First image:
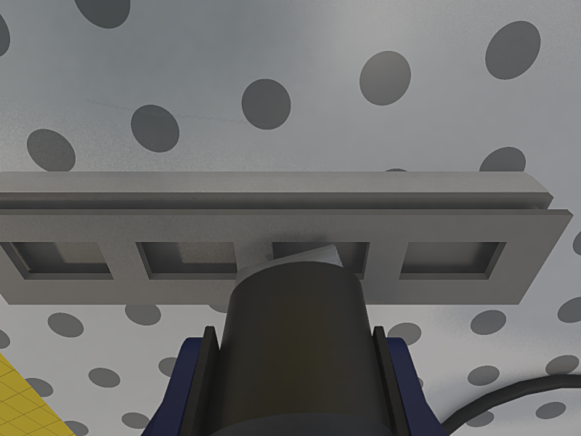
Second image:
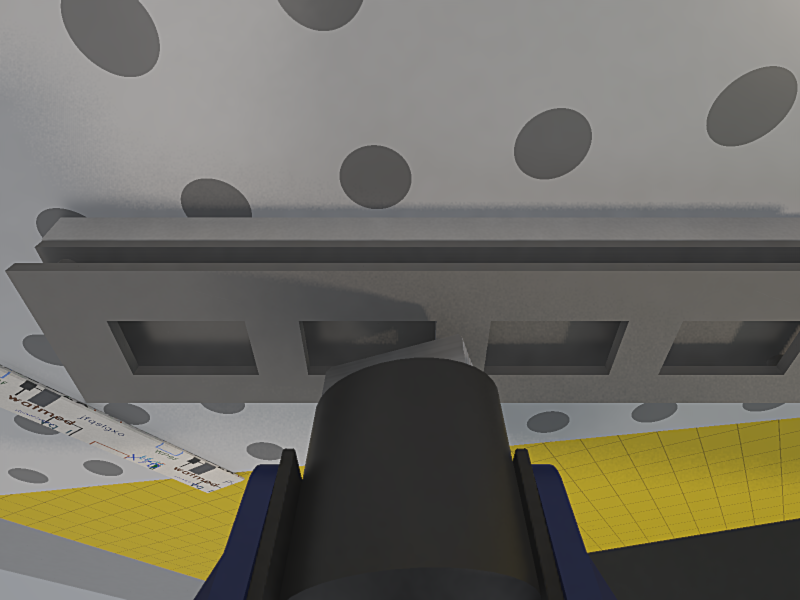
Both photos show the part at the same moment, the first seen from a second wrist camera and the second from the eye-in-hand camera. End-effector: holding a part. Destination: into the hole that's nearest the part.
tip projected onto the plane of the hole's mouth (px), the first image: (294, 258)
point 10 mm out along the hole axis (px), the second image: (366, 381)
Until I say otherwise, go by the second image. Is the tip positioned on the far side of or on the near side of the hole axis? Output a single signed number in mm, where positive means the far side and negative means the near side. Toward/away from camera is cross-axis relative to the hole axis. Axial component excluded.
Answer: 1.0
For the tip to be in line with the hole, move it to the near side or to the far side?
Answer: near side
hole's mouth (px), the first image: (319, 261)
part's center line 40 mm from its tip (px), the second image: (405, 570)
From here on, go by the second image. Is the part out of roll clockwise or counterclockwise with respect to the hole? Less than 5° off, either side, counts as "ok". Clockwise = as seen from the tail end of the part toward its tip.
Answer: counterclockwise
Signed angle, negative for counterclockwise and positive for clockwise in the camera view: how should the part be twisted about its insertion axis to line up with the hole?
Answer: 20°
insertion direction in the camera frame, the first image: [0.00, -0.60, 0.80]
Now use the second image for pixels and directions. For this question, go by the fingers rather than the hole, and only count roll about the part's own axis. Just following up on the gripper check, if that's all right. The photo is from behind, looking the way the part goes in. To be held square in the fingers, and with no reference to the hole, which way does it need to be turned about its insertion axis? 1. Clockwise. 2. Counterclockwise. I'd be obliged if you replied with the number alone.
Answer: 1
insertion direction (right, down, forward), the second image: [0.00, -0.60, 0.80]
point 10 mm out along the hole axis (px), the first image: (321, 285)
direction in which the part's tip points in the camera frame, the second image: [0.00, -0.60, 0.80]
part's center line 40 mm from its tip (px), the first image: (294, 415)
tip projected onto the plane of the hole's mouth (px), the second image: (405, 353)
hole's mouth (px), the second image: (369, 349)
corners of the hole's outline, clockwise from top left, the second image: (298, 320), (436, 320), (434, 374), (308, 374)
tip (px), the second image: (405, 375)
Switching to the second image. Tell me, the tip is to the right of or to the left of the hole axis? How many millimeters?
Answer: right, 8.3 mm
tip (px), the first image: (294, 274)
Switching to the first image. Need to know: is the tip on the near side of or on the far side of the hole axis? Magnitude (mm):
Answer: near side, 1.9 mm
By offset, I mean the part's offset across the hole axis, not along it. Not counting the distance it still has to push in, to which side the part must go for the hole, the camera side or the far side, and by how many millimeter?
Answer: To the far side, 1.9 mm.
